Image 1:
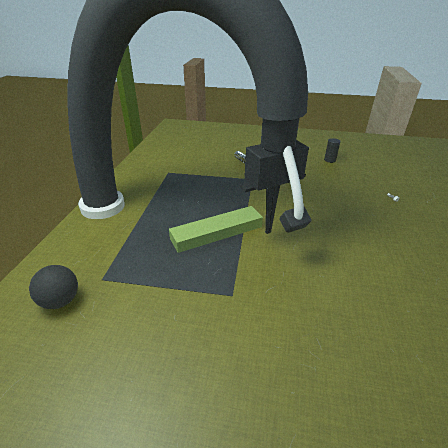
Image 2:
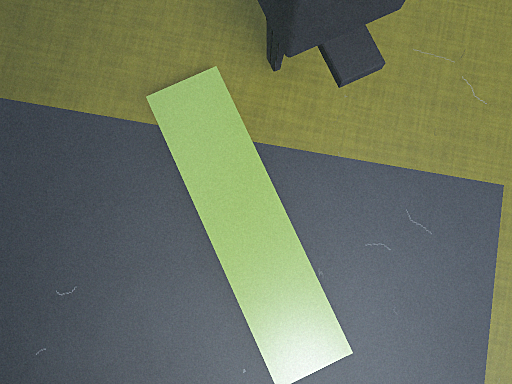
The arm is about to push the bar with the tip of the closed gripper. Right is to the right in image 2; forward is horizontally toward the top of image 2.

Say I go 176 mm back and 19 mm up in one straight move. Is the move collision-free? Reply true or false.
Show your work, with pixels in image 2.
Path of the gripper's tip: [273, 63] to [276, 378]
Height above the table: 12 mm to 31 mm
After 73 mm, a finger hits the bar at [271, 182].
Answer: false
